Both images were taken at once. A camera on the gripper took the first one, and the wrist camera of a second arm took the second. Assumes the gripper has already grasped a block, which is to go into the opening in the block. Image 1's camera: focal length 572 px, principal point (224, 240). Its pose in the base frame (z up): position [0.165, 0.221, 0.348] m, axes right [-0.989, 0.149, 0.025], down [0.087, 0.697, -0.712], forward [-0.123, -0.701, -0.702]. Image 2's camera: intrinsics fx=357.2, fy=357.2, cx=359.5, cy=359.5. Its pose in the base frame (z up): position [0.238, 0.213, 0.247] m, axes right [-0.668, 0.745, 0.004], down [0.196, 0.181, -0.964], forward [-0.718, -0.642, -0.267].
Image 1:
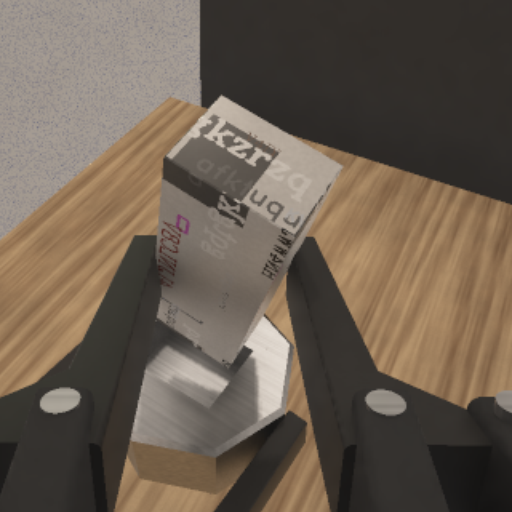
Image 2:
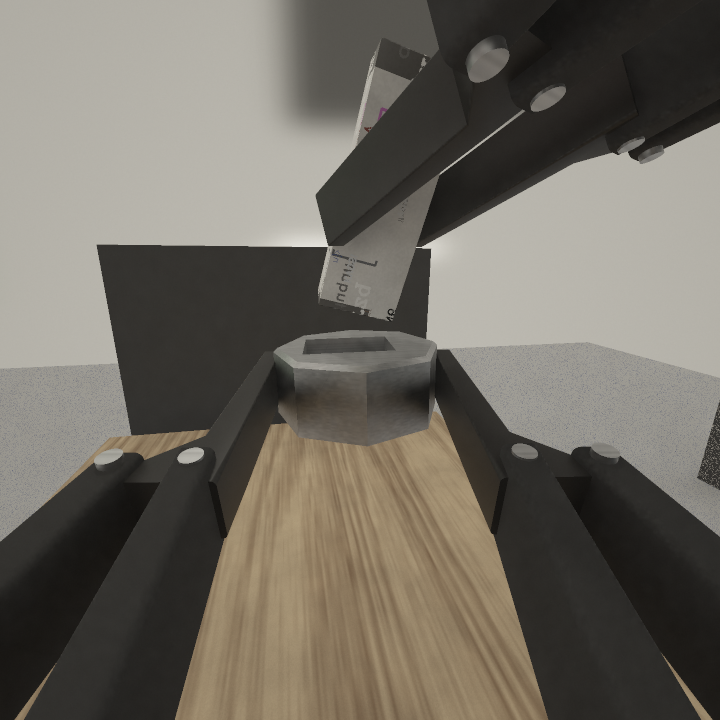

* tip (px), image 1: (207, 317)
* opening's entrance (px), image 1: (188, 353)
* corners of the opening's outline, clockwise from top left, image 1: (171, 305), (253, 350), (208, 408), (123, 355)
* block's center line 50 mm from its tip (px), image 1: (240, 211)
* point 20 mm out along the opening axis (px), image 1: (185, 304)
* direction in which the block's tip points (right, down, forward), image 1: [-0.14, 0.49, 0.86]
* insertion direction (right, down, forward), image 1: [0.00, 0.72, 0.69]
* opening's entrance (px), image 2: (347, 344)
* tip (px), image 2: (353, 305)
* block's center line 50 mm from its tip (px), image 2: (400, 132)
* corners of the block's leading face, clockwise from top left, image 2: (317, 291), (382, 306), (391, 321), (318, 305)
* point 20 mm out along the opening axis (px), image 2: (345, 280)
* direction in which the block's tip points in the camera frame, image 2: [-0.27, 0.88, 0.38]
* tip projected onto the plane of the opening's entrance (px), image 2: (354, 340)
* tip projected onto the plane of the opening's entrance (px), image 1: (207, 344)
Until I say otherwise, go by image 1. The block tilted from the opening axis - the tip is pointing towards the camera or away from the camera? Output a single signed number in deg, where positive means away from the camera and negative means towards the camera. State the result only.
17
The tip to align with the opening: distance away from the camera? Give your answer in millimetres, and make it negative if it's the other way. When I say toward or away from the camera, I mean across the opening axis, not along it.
-2
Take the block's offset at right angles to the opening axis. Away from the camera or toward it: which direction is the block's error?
Away from the camera.
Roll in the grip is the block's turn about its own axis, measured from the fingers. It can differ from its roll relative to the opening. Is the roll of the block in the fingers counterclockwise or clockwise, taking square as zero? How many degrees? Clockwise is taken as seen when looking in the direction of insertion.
clockwise, 32°
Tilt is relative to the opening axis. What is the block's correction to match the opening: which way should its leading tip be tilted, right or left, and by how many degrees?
Right, 7 degrees
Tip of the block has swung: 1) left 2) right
1
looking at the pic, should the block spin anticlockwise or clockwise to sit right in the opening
clockwise
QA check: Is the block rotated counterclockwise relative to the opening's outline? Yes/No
Yes
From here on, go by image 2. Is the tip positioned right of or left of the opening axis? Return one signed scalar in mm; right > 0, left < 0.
2
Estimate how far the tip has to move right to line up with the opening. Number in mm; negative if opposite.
-2
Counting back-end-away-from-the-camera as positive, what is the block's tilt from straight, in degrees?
-8 degrees
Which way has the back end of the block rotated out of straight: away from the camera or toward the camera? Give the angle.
Toward the camera, 8°
